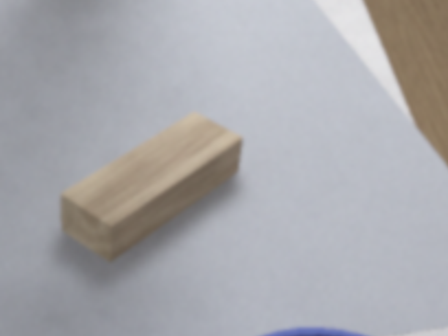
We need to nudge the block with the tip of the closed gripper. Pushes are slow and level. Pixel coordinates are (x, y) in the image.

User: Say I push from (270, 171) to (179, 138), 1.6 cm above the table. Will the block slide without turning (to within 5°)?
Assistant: No
